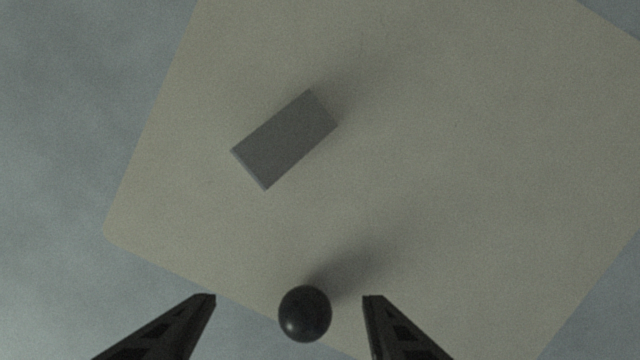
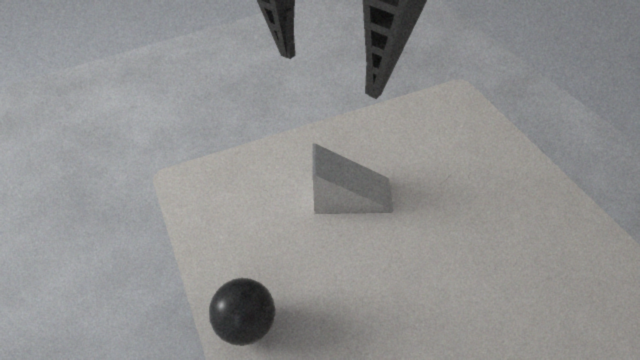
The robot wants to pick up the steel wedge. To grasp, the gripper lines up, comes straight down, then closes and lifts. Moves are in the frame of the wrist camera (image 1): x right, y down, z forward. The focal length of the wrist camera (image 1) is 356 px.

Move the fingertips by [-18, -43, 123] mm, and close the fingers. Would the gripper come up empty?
Yes.
